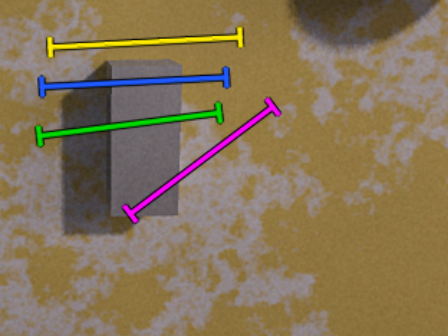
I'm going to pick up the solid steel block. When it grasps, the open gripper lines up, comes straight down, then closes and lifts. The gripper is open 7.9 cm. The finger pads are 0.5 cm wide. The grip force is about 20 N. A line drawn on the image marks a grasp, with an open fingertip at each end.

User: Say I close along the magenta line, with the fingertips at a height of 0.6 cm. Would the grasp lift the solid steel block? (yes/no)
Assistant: no
